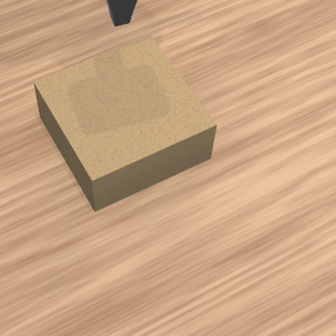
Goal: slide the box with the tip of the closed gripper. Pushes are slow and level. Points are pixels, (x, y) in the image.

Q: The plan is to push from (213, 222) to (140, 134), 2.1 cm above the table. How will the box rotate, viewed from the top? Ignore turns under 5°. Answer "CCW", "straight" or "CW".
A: straight
